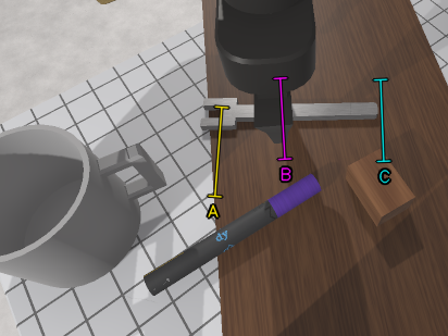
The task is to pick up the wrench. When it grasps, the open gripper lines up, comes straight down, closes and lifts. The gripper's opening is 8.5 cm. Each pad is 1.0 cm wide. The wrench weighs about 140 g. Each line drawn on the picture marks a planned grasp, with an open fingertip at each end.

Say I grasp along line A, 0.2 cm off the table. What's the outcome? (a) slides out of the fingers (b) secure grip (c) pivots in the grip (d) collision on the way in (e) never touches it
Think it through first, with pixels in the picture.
Open fingertips: (221, 107) and (215, 196)
Way in: a finger hits the wrench at (222, 103).
Answer: d
